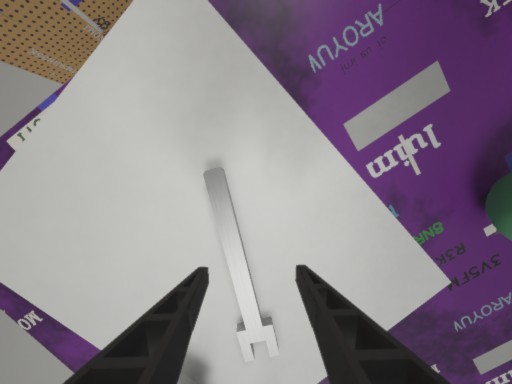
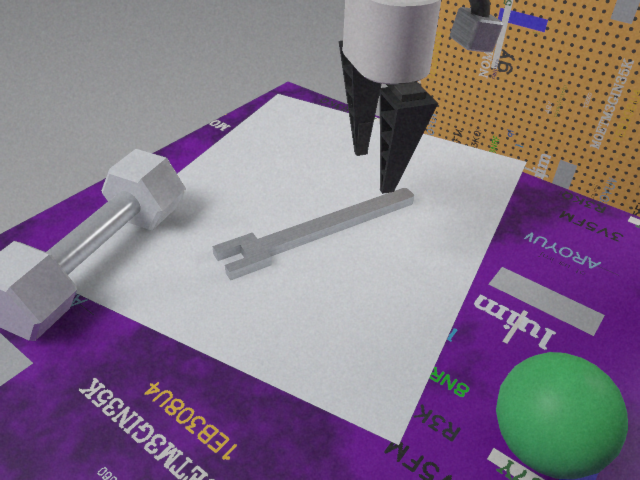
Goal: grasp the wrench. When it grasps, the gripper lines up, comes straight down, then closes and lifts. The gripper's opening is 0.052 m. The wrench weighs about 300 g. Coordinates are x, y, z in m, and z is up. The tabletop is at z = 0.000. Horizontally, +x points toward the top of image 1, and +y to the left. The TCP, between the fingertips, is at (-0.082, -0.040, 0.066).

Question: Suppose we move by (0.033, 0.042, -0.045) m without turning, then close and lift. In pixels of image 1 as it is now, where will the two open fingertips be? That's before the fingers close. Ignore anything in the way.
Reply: (166, 202) and (231, 202)

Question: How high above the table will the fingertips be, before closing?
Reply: 0.021 m

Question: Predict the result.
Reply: The fingers miss it, and close on air.
